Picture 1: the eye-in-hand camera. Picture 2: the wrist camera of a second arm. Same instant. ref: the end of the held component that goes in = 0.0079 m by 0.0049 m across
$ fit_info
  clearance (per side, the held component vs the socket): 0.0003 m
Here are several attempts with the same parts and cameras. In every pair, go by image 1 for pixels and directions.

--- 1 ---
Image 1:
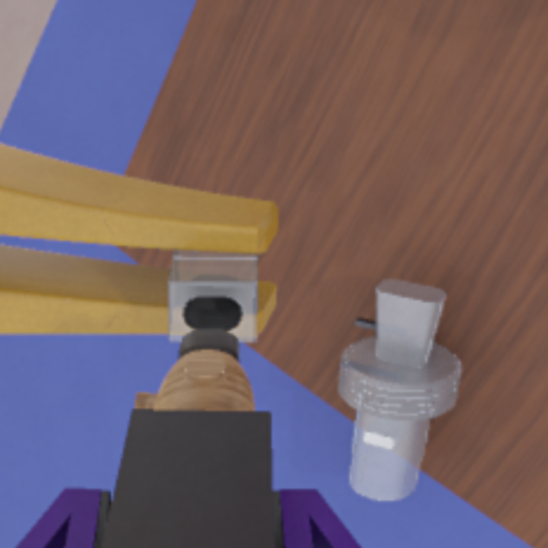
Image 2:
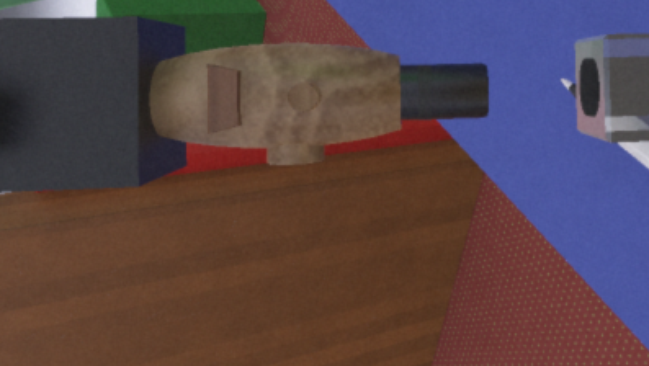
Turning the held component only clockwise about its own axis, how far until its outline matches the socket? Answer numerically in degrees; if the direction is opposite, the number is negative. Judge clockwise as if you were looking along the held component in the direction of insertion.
0
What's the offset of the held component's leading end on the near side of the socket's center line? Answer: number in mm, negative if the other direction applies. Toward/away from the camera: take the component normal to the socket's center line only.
0.0
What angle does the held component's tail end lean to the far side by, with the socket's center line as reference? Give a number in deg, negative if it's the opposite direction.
0
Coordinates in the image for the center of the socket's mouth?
(212, 314)
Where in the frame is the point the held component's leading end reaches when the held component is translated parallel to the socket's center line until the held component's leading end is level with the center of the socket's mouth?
(212, 314)
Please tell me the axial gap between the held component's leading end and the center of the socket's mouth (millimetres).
9.8 mm

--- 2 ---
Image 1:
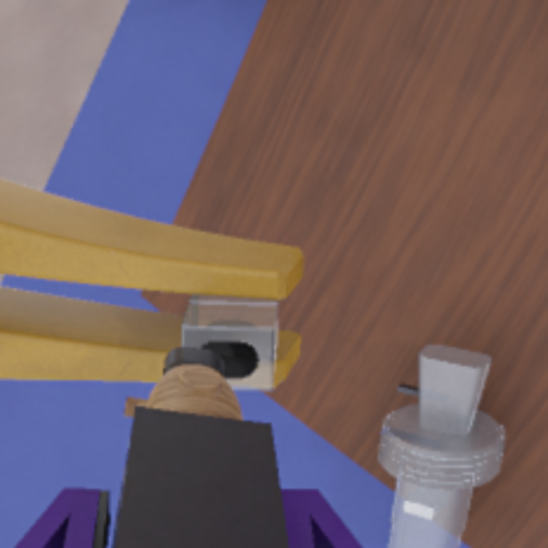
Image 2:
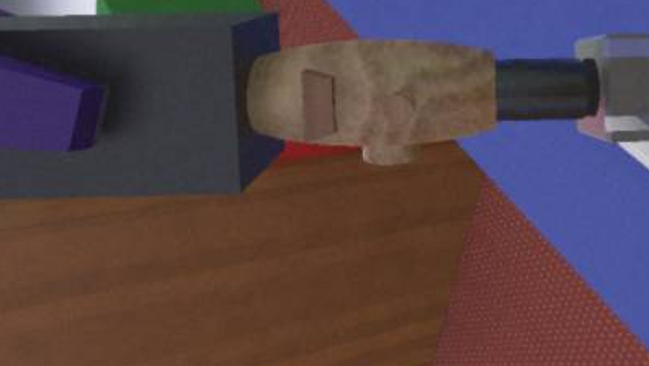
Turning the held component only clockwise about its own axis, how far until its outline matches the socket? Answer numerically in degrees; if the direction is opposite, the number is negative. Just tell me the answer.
-9
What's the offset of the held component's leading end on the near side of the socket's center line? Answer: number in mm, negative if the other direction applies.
-0.9
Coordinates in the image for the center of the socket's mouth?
(227, 360)
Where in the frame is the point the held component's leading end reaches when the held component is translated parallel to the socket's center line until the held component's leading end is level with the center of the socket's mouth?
(195, 359)
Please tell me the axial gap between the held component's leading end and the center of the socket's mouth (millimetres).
1.6 mm
